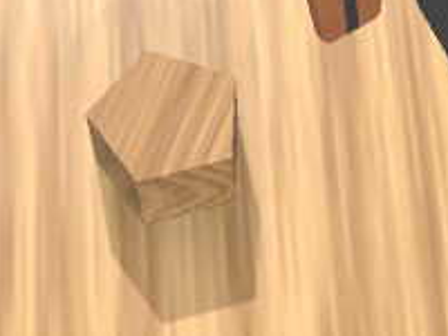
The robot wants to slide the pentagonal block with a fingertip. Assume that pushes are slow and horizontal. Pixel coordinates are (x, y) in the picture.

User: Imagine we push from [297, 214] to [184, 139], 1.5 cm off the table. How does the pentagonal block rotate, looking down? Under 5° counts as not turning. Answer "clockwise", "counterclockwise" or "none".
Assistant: none
